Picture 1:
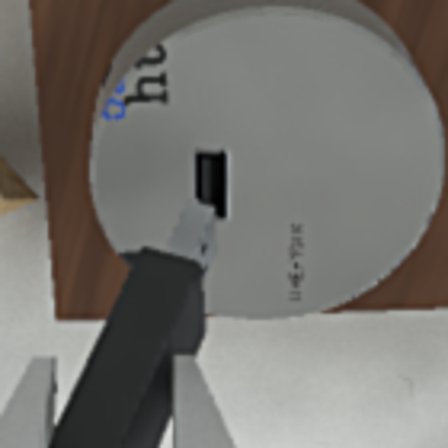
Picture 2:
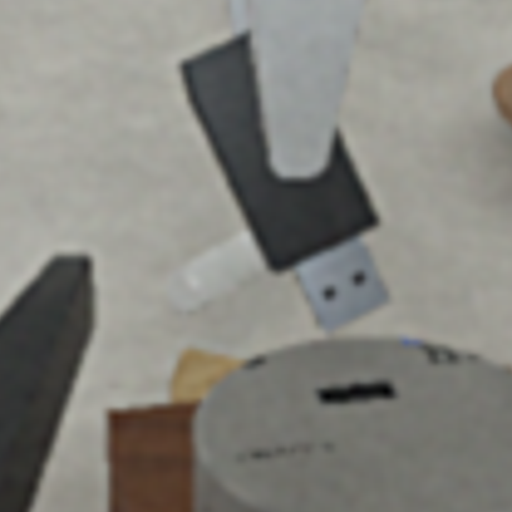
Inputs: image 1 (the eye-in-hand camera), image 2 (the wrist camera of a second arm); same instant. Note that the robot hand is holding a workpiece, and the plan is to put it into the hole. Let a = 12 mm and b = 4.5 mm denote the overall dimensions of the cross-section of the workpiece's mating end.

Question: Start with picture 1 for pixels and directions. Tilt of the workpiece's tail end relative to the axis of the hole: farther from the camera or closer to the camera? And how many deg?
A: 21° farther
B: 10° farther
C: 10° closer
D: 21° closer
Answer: A
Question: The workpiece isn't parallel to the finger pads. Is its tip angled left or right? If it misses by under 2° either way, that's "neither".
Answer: right
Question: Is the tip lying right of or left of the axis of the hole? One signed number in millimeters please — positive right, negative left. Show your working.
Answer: Tip at (202, 226), hole at (211, 185)
Gap along the axis ≈ 13.0 mm
Pushed straight in, it lands at (199, 186)
Its miss has a component of 12.2 px left
Scale that way ≈ 6.05 px/mm
Offset = 12.2 / 6.05 = 2.0 mm
Final answer: -2.0
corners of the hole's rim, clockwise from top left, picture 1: (194, 151), (227, 150), (227, 218), (196, 219)
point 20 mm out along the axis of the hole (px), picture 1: (218, 250)
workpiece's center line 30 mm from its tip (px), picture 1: (130, 391)
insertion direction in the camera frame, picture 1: [-0.01, -0.41, 0.91]
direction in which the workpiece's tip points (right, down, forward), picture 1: [0.36, -0.69, 0.62]
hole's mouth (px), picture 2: (356, 393)
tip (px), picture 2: (356, 316)
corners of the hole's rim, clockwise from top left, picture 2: (314, 389), (389, 381), (398, 397), (323, 405)
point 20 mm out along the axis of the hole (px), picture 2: (362, 282)
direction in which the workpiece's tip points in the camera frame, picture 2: [0.42, 0.90, 0.12]
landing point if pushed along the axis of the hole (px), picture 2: (353, 387)
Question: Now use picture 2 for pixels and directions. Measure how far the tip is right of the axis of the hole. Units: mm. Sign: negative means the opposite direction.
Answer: -0.6
